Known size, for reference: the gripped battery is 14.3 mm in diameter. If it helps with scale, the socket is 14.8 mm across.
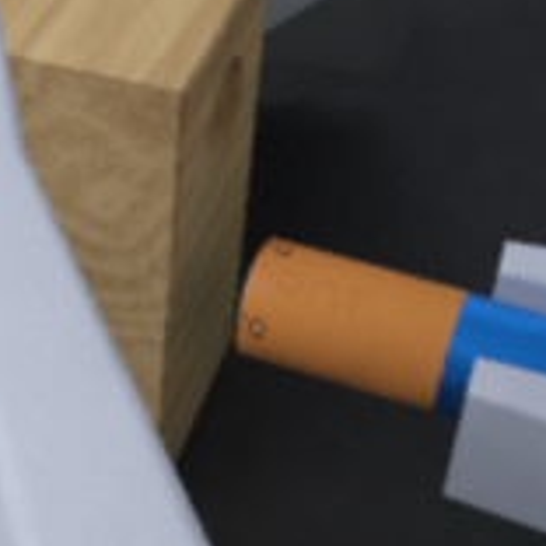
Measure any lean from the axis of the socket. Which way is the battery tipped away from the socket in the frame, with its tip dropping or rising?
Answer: rising
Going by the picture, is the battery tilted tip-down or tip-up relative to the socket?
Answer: tip-up
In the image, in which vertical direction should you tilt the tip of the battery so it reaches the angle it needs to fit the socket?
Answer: Down
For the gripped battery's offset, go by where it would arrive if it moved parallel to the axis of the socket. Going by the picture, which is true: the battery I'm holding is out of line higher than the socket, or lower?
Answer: lower
